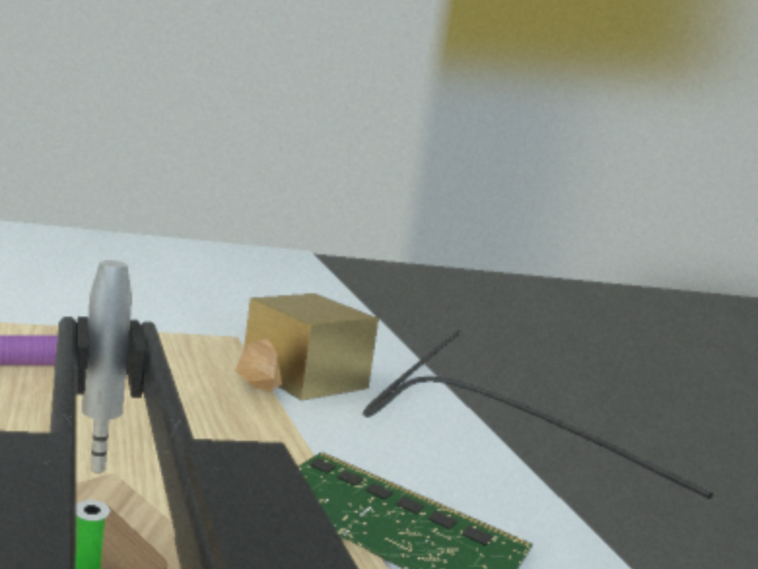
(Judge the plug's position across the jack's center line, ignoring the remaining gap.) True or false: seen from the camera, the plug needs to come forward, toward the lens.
False
